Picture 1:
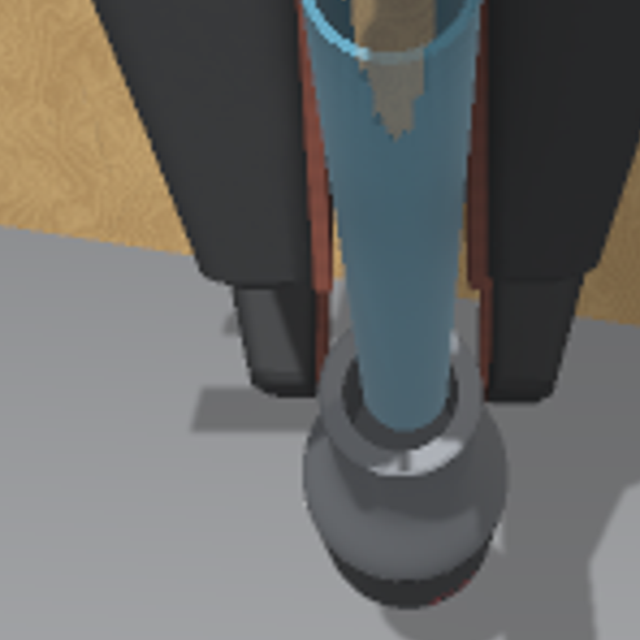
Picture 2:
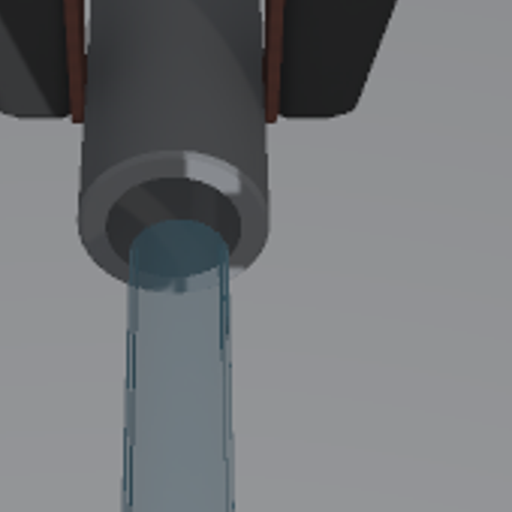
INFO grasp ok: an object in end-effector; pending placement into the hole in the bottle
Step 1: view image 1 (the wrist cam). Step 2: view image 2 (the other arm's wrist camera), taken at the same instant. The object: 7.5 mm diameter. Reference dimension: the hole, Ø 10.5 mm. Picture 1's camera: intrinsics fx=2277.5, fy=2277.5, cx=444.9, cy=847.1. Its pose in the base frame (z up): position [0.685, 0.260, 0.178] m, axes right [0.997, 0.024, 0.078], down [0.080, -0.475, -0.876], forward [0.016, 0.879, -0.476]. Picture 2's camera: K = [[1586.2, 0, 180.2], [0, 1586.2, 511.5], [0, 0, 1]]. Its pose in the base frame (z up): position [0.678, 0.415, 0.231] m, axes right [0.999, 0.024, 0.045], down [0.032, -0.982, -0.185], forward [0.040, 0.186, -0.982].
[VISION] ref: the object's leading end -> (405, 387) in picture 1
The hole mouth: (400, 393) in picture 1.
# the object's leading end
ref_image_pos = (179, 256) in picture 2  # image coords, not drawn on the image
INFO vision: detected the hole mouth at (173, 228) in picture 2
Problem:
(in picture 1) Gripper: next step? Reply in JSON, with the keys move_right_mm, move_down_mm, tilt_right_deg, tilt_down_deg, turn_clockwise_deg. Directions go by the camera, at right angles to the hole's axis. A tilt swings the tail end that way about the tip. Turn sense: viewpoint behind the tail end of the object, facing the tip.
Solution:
{"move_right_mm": -0.4, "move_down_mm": 0.0, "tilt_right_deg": 0, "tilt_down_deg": 0, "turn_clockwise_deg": 0}
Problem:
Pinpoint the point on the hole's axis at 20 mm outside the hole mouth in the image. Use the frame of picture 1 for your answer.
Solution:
(398, 355)
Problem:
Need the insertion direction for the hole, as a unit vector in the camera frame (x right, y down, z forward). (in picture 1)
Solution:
[-0.01, -0.05, 1.00]
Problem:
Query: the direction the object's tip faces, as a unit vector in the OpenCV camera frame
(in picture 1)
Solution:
[-0.01, -0.05, 1.00]
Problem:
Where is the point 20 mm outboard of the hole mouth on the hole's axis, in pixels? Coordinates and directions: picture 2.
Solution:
(171, 430)
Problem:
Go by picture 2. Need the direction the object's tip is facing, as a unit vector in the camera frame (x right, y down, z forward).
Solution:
[0.00, -0.80, 0.59]
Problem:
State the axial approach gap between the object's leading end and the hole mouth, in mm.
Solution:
3 mm
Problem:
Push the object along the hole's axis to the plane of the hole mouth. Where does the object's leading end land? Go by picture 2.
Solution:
(179, 228)
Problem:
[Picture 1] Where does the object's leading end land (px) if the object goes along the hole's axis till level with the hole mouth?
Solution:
(405, 392)
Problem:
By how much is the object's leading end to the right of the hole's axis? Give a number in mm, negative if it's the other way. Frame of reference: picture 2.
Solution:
0
